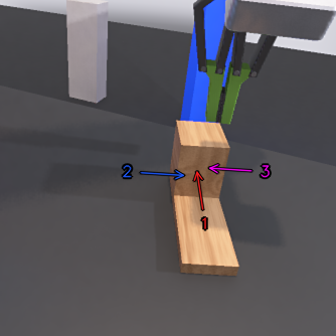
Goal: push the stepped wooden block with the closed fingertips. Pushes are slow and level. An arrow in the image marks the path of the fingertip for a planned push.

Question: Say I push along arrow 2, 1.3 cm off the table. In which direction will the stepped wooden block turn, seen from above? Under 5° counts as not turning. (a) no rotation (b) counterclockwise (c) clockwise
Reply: c
